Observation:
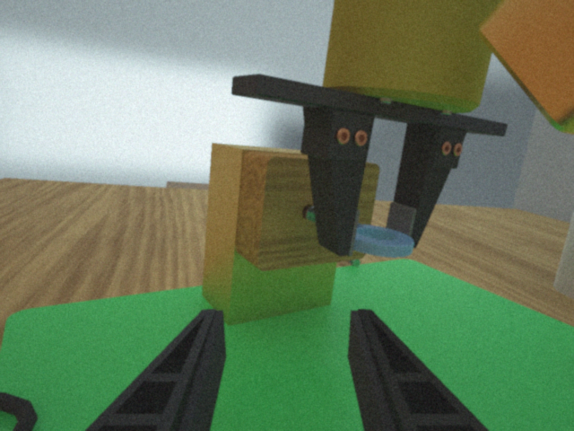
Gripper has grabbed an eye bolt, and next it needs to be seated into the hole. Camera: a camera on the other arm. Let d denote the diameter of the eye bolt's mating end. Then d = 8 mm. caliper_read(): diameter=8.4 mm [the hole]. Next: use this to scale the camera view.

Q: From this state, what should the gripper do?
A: It's lined up and straight, so guide it straight in.
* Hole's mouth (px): x=308, y=211
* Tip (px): x=311, y=213
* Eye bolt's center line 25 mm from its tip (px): x=343, y=226
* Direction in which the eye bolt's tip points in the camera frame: [-0.56, -0.25, 0.79]
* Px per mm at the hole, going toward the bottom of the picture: 1.9
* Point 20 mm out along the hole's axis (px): x=332, y=221
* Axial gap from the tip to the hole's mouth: 2.7 mm
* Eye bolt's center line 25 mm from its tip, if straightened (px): x=343, y=225
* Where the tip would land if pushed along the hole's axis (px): x=308, y=212
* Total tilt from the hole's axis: 2°
